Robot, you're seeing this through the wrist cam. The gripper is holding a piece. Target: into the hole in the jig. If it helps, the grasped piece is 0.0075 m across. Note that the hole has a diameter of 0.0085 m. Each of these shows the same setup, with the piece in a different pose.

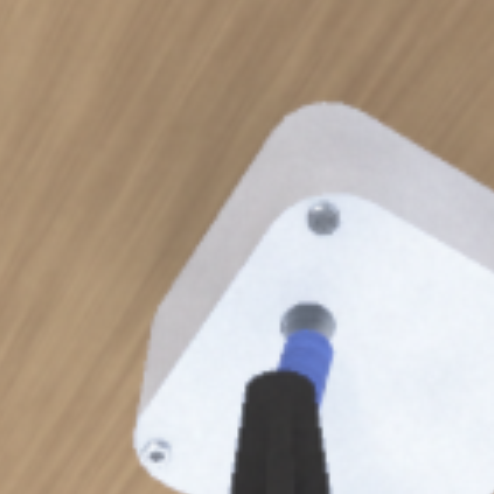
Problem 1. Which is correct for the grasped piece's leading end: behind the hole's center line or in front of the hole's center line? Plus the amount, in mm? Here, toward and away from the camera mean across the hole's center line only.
1 mm behind

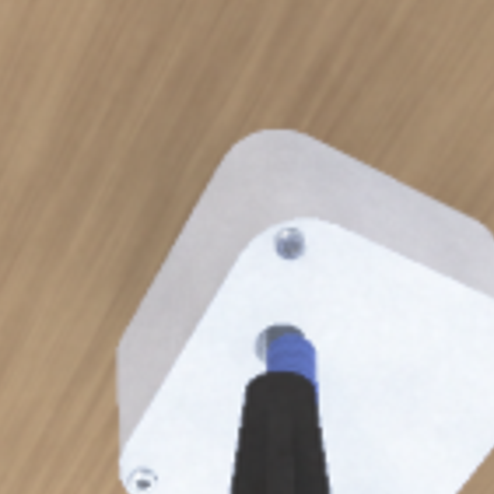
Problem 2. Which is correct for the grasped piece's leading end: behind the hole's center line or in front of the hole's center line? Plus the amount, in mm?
4 mm in front

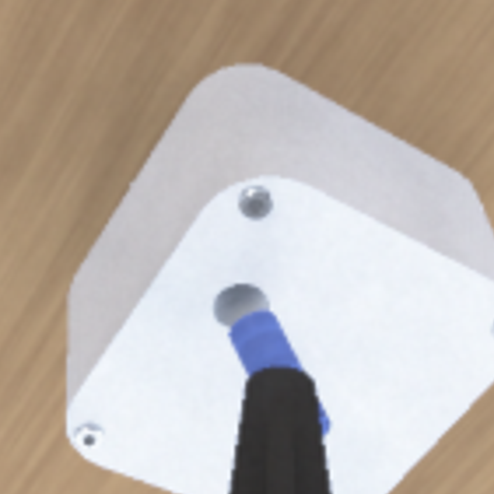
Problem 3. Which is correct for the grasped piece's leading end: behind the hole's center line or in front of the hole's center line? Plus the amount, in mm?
0 mm
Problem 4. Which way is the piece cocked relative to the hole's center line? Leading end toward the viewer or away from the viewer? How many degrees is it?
19.8° toward

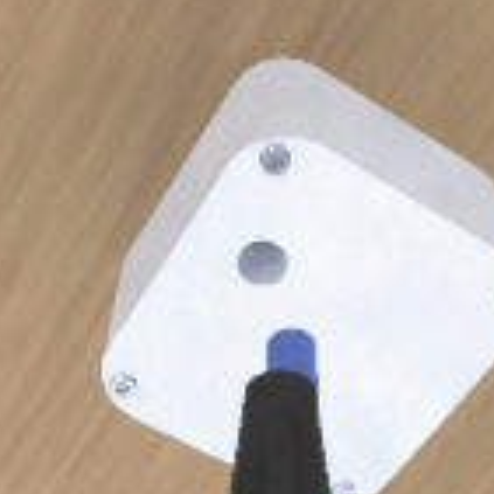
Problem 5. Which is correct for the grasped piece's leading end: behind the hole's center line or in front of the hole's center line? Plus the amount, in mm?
2 mm behind

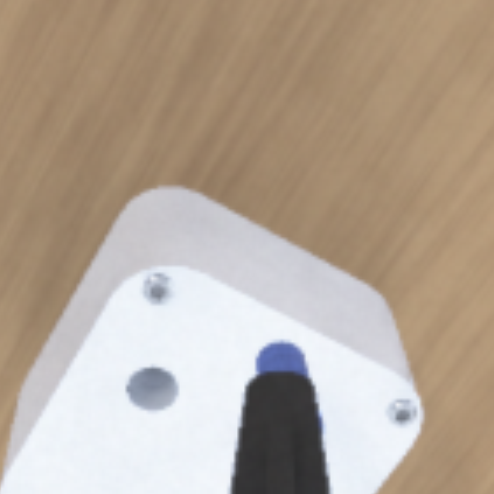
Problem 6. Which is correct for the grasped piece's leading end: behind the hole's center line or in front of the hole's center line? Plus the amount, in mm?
11 mm in front

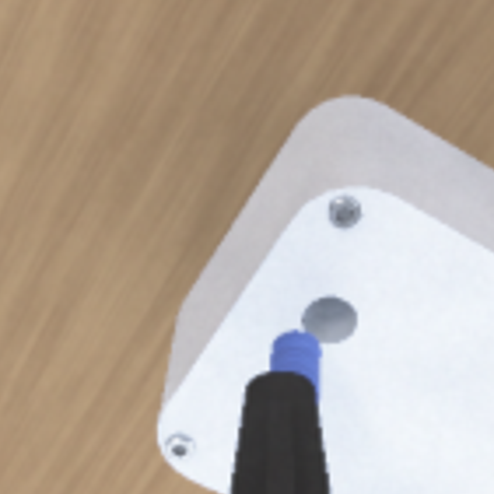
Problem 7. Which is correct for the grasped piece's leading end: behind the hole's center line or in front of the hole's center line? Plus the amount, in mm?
2 mm behind

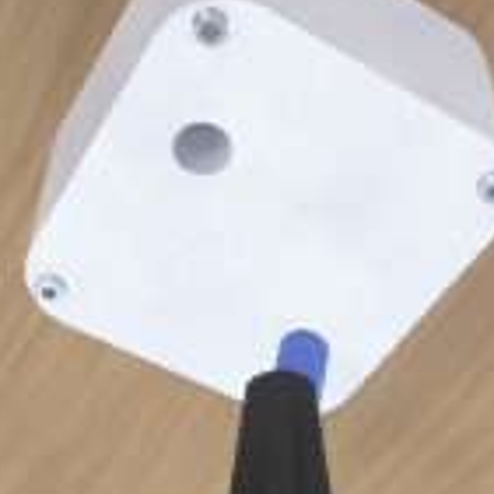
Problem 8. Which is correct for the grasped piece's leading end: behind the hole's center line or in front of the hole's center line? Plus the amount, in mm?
27 mm behind
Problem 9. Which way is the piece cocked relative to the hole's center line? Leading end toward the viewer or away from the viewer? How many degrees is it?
2.4° away

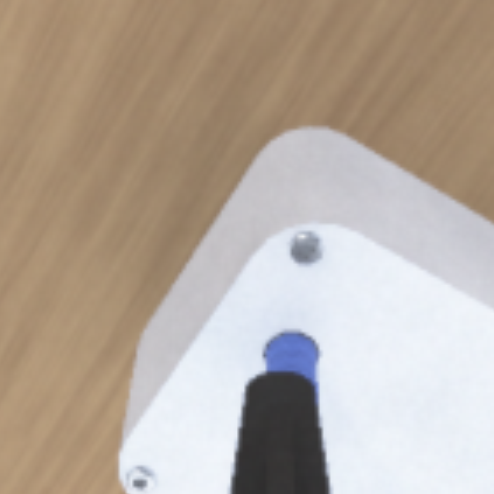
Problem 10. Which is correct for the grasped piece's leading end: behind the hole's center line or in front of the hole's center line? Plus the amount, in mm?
0 mm
